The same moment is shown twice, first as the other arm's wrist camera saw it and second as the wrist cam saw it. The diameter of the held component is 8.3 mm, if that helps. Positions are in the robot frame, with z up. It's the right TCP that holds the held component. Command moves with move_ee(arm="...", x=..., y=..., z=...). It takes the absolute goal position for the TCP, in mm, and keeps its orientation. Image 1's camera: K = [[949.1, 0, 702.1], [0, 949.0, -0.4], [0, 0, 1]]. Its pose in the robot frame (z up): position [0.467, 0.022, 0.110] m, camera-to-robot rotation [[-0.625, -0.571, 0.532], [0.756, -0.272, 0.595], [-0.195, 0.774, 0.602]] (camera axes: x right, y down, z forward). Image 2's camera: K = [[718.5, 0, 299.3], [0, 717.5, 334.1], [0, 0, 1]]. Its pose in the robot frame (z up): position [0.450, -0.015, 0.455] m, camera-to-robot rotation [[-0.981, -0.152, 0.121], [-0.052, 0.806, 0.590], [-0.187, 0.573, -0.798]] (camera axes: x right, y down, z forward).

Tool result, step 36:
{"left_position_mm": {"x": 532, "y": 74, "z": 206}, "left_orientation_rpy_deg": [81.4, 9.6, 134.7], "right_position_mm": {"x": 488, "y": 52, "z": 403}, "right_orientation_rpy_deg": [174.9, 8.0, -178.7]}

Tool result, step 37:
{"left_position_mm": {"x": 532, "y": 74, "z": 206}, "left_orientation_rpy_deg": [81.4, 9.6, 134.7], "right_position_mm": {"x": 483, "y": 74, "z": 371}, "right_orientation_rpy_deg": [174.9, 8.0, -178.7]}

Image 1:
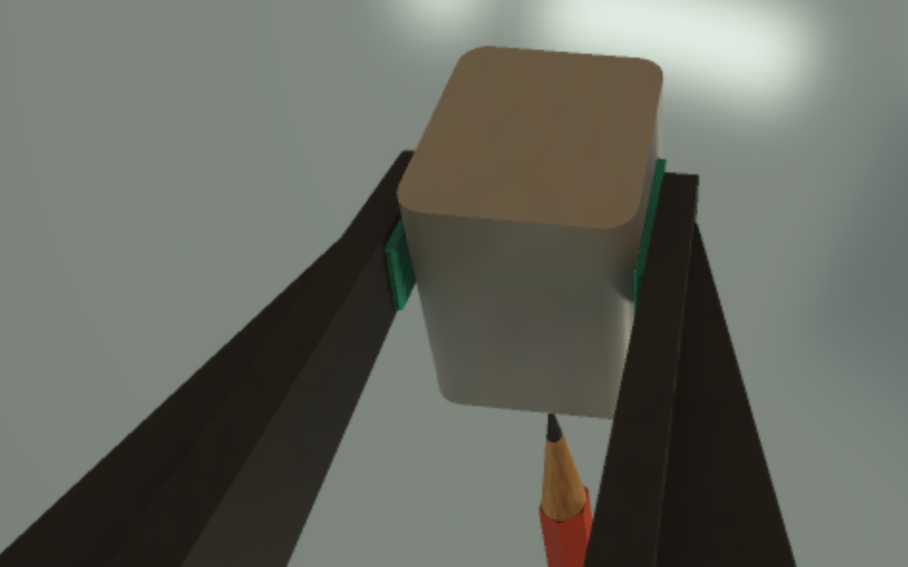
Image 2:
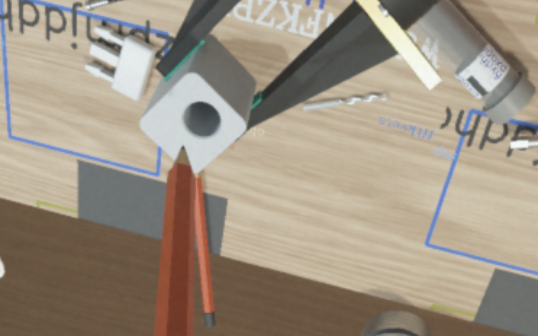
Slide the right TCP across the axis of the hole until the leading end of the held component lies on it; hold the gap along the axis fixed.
move_ee(arm="right", x=480, y=75, z=371)

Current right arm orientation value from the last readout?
[174.9, 8.0, -178.7]

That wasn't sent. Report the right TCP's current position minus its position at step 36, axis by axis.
{"x": -5, "y": 22, "z": -32}

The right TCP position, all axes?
{"x": 483, "y": 74, "z": 371}
